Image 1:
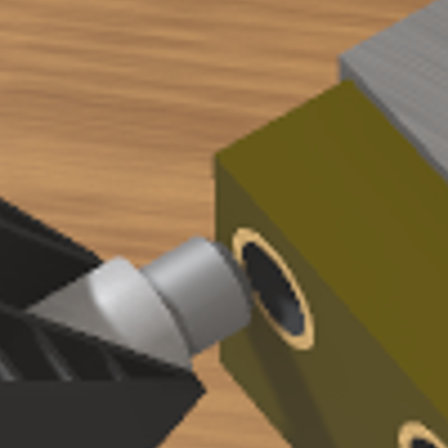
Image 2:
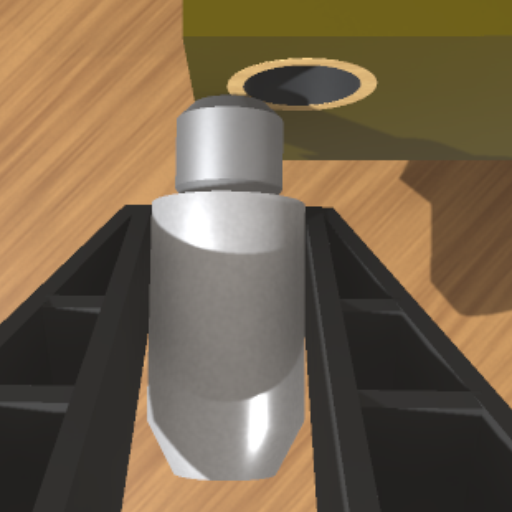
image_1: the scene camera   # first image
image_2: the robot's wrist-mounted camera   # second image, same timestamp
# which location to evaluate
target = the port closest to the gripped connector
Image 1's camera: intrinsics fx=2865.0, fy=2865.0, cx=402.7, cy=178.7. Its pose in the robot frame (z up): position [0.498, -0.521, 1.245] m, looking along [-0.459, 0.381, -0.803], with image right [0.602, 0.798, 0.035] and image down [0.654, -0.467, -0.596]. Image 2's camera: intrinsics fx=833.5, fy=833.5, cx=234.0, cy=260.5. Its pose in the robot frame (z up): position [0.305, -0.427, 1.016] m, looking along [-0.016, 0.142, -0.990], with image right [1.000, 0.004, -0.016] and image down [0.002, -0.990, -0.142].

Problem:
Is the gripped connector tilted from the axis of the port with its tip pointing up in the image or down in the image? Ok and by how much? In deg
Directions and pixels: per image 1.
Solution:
Up, 1°
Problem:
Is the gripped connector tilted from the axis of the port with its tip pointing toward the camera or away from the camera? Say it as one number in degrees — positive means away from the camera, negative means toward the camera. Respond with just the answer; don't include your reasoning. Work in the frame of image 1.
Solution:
-2
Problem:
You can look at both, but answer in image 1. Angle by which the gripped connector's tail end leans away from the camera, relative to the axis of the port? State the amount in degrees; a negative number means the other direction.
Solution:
2
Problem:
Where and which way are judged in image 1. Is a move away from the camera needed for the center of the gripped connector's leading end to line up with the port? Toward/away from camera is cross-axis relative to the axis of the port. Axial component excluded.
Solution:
No
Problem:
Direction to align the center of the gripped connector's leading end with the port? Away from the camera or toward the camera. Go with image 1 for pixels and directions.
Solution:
Toward
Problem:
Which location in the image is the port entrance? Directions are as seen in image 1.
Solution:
(273, 289)
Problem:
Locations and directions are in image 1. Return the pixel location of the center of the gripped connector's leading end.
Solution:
(233, 273)
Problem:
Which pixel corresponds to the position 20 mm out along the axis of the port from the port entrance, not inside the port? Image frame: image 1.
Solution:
(155, 358)
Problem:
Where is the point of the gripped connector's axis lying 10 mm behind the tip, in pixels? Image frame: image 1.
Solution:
(175, 307)
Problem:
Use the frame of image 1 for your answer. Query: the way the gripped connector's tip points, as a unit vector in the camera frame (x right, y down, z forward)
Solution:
[0.80, -0.48, 0.35]
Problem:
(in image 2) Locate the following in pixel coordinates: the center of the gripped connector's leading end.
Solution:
(230, 106)
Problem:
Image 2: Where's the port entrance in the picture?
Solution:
(301, 86)
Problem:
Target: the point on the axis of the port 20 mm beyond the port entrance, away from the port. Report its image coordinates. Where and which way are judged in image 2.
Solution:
(302, 237)
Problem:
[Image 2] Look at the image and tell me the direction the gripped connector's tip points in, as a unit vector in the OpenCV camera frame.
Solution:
[0.01, -0.99, 0.11]
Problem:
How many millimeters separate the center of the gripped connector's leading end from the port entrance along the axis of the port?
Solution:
0.3 mm
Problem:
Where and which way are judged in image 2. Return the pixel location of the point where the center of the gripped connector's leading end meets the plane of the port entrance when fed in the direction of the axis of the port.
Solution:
(230, 104)
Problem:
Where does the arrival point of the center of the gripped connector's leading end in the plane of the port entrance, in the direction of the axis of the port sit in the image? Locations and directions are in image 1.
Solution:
(235, 272)
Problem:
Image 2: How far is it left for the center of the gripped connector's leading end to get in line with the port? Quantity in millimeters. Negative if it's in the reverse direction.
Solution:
-9.7
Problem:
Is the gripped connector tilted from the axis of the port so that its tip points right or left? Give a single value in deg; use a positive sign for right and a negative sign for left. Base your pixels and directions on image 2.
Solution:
1
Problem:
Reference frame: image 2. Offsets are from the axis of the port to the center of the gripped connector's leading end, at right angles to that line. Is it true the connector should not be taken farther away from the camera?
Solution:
Yes
